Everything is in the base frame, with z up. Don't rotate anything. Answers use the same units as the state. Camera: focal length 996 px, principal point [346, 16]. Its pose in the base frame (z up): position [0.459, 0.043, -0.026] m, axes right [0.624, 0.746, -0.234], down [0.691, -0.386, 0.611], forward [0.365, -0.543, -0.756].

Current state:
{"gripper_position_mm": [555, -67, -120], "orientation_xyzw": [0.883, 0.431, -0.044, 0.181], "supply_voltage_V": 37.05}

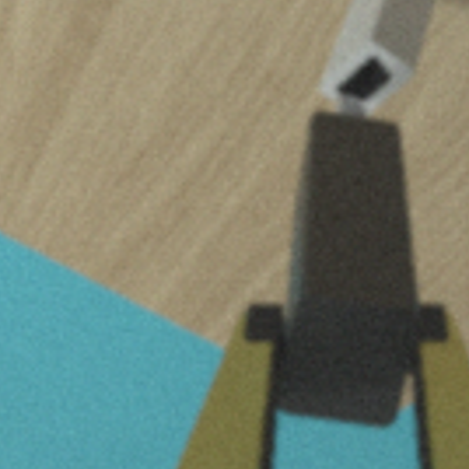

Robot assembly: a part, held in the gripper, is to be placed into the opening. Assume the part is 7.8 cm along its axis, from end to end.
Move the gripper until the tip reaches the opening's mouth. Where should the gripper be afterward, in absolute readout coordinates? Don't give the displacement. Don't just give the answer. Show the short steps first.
Now at [555, -67, -120]
Move by [-1, 2, -14]
x: 555 - 1 = 554
y: -67 + 2 = -65
z: -120 - 14 = -134
=> [554, -65, -134]

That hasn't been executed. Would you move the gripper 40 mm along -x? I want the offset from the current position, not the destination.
[-40, 0, 0]
